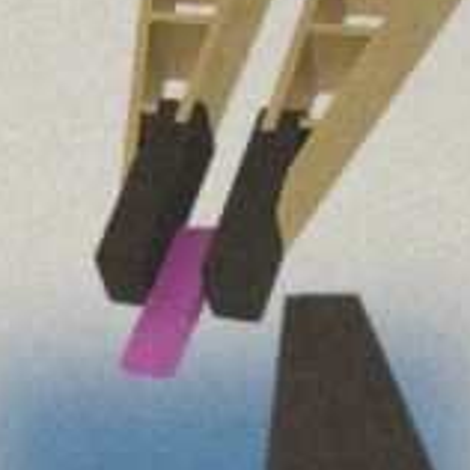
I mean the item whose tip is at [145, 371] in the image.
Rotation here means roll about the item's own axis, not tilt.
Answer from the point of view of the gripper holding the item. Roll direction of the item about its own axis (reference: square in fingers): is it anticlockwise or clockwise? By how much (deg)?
Clockwise, 13.2°
